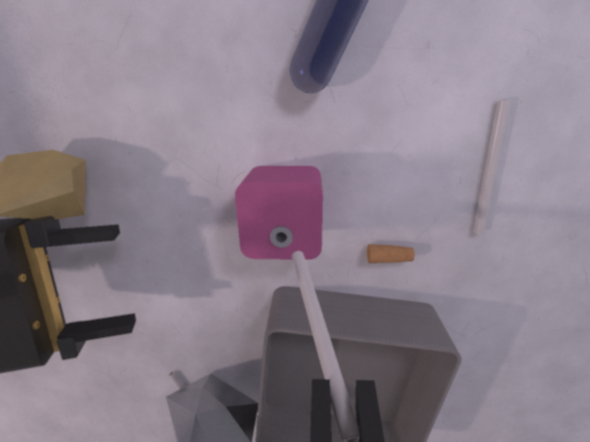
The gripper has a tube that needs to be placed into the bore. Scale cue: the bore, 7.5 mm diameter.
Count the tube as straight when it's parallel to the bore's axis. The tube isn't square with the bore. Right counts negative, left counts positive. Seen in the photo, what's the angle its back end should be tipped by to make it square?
16°

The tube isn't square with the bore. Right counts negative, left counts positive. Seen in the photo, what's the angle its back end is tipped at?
-16°

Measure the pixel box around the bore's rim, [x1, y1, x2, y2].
[275, 232, 287, 242]

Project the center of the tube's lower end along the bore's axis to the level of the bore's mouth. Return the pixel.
[298, 241]

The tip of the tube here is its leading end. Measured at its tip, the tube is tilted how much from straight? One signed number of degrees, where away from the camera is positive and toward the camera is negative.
-12°

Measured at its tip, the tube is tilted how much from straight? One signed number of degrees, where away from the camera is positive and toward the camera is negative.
-12°

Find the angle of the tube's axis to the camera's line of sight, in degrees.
45

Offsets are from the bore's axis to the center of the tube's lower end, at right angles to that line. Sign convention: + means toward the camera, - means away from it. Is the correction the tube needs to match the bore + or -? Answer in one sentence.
The correction is +.

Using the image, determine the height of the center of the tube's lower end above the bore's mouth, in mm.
18

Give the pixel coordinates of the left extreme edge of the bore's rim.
[275, 236]

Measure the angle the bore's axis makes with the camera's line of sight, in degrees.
27

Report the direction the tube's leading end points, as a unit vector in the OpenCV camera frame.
[-0.19, -0.60, 0.78]

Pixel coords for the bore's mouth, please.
[281, 237]

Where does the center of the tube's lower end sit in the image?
[297, 255]

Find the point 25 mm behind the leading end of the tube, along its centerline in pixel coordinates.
[307, 287]
